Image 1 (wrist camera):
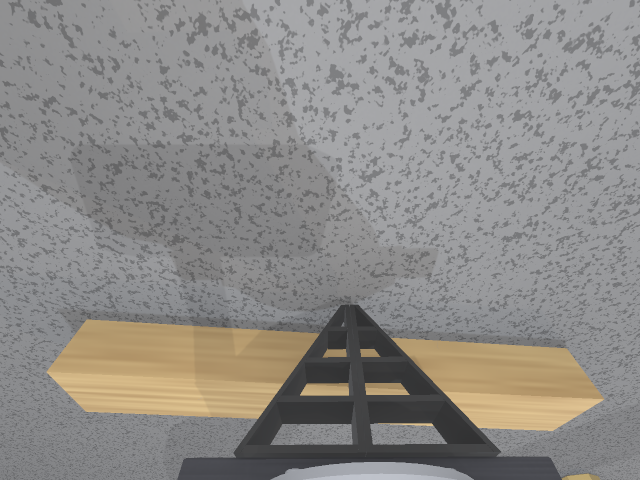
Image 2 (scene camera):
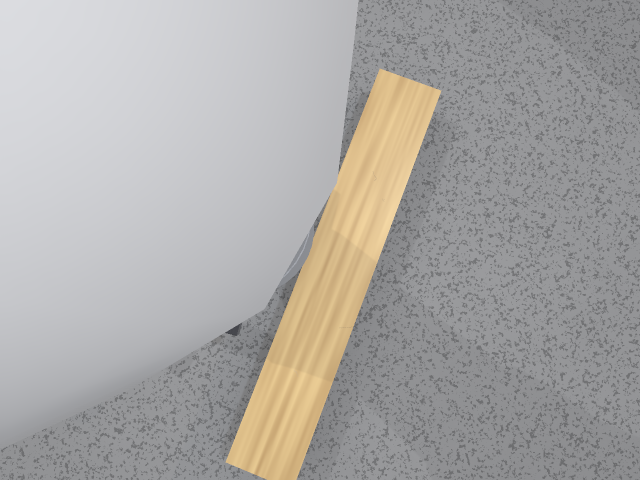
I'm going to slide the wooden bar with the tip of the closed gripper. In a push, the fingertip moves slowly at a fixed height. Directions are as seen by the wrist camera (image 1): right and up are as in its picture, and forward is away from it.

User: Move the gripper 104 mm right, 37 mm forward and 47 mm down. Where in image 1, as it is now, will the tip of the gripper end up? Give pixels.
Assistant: [536, 382]

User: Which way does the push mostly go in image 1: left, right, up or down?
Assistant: right

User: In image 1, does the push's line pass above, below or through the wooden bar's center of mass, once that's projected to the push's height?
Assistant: Above it

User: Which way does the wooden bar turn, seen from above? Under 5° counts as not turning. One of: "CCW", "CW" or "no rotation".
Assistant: CW

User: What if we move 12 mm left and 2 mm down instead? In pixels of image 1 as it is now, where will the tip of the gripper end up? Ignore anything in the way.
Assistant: [319, 318]
